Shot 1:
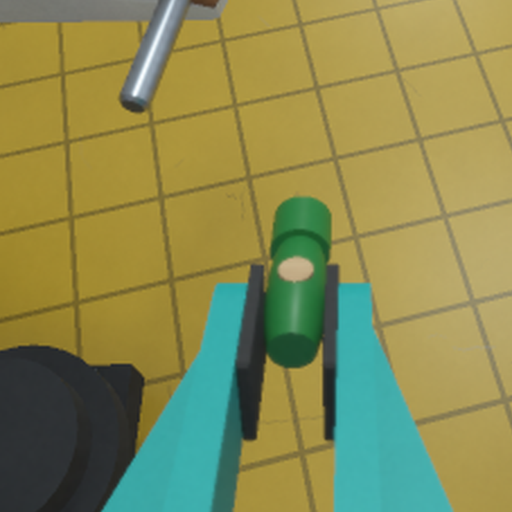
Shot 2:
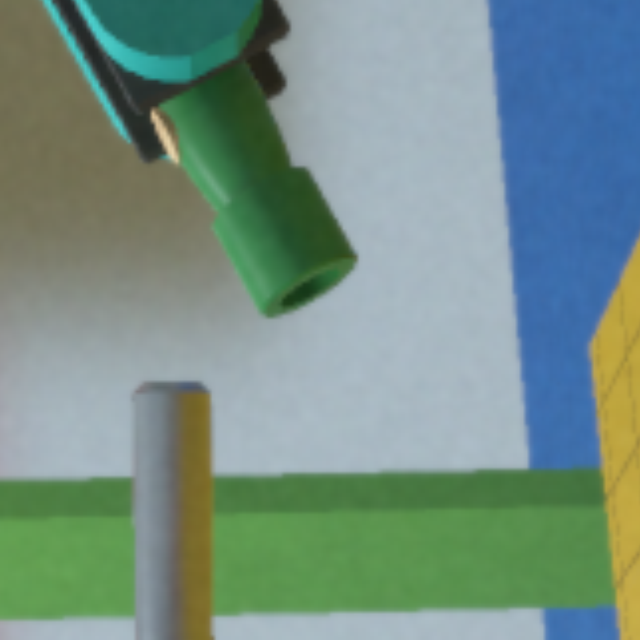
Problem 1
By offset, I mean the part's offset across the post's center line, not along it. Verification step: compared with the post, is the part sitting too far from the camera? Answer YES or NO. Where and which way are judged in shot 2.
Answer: YES
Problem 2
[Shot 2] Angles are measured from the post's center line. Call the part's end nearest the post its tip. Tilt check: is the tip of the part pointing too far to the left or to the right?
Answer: right
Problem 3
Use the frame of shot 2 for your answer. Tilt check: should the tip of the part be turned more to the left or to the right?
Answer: left
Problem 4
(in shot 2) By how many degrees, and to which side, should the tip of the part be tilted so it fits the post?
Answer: 28° to the left
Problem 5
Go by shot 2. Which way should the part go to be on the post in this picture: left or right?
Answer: left
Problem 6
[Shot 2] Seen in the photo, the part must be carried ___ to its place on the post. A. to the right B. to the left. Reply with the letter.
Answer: B
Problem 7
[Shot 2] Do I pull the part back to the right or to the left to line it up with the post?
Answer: left
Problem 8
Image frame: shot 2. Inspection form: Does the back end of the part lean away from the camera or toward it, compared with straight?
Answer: The back end leans 11° away from the camera.
